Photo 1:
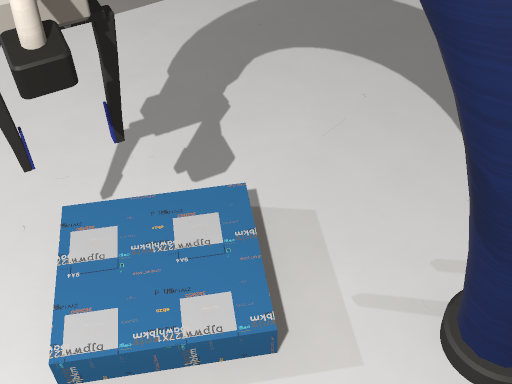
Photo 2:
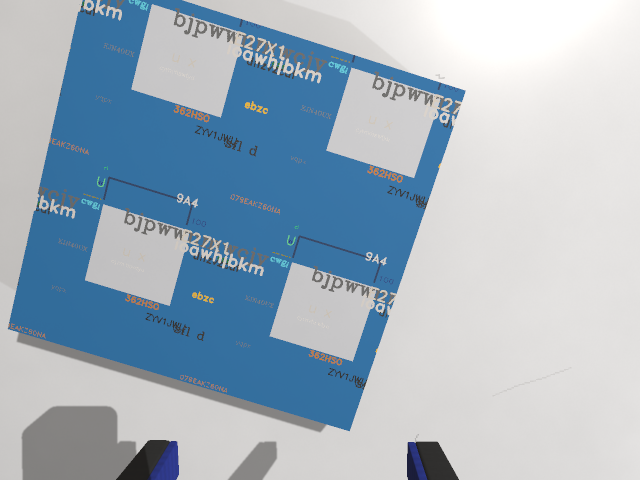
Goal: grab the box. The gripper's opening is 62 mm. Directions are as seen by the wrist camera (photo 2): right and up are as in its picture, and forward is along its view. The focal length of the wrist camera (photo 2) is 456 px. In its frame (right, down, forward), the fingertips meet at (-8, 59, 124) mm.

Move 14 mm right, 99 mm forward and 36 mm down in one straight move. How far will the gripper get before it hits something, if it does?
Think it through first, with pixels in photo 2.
Path of the gripper's tip: (292, 457) to (332, 435)
Height above the table: 119 mm to 26 mm
Nothing is in the way.
Answer: All the way

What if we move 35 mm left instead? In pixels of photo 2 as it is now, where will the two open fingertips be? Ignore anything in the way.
(50, 457) and (277, 458)
